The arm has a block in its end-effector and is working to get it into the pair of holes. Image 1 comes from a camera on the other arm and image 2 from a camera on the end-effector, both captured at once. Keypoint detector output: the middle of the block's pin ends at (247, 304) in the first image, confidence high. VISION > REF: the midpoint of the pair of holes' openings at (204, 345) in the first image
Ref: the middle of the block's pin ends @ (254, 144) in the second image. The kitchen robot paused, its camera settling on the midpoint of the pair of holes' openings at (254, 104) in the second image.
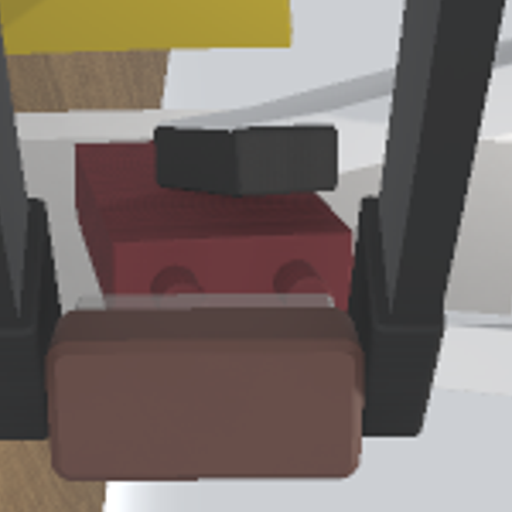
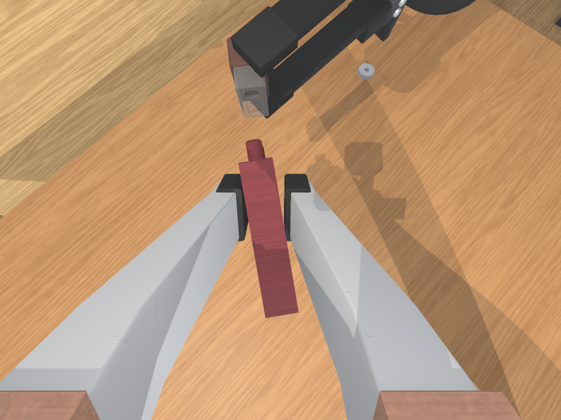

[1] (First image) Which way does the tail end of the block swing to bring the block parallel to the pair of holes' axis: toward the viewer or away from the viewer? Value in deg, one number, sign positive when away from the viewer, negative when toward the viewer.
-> 3

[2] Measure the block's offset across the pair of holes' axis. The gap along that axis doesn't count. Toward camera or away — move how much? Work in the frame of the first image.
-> 1.7 mm toward the camera.

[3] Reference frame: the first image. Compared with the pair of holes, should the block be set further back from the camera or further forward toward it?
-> Further forward

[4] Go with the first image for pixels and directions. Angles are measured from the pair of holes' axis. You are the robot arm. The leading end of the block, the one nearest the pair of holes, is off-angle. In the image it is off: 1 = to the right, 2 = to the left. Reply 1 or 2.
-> 1

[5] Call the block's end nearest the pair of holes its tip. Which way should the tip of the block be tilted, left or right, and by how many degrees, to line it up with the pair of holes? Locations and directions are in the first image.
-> Left, 9 degrees

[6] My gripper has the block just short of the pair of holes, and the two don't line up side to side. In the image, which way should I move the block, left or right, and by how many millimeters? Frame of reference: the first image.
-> Left, 5.9 mm

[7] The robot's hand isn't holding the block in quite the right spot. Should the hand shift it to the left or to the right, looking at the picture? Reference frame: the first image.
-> It should shift it to the left.

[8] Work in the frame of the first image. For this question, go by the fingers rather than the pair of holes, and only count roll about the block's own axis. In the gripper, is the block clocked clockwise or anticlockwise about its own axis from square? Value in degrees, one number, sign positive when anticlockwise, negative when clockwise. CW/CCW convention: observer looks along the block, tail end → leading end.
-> 0
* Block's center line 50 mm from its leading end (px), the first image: (189, 208)
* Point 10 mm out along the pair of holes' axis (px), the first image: (204, 321)
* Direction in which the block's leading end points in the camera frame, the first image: [0.17, 0.49, -0.86]
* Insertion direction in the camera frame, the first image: [0.00, 0.45, -0.89]
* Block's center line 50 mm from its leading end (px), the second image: (273, 250)
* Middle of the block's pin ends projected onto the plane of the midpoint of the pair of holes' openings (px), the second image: (249, 98)
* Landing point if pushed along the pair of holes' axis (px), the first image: (253, 354)

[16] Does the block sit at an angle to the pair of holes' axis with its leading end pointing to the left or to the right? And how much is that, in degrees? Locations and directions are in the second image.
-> Left, 3°

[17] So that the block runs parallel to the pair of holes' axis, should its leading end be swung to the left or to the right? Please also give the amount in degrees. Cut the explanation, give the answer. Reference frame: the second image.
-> Right, 3°
